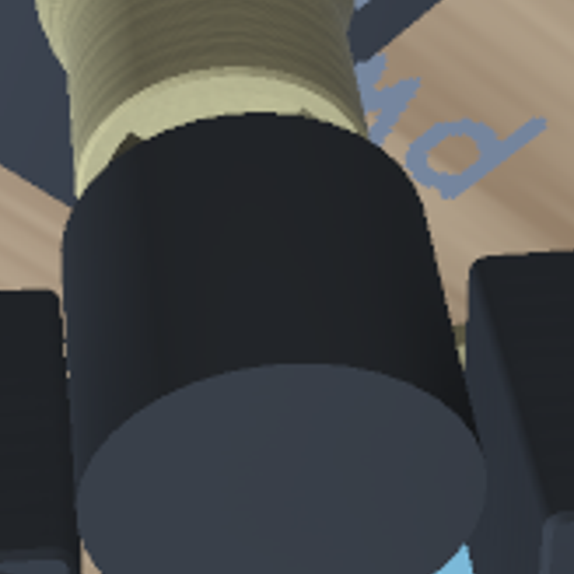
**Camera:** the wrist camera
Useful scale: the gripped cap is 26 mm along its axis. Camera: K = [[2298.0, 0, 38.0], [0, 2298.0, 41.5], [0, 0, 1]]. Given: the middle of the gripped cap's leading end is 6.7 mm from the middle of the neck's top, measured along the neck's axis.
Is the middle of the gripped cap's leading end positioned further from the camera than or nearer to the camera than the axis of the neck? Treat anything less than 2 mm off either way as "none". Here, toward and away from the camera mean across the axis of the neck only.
none
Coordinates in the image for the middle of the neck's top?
[225, 185]
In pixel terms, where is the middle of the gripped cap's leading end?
[243, 247]
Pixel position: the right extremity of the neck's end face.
[368, 165]
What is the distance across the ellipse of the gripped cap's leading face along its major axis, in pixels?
366
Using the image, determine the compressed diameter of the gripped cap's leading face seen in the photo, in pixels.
259
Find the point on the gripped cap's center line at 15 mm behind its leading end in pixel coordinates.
[263, 386]
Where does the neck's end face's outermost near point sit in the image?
[209, 77]
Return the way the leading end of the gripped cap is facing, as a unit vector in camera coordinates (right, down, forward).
[-0.04, -0.63, 0.77]
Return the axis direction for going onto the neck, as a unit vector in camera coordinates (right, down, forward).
[-0.04, -0.63, 0.77]
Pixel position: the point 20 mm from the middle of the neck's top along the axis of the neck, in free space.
[251, 364]
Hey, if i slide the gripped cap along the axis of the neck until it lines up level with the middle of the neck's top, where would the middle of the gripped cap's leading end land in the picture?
[234, 191]
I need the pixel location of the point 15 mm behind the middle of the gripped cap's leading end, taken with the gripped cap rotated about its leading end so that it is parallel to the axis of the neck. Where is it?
[263, 386]
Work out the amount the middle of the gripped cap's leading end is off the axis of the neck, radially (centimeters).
0.11
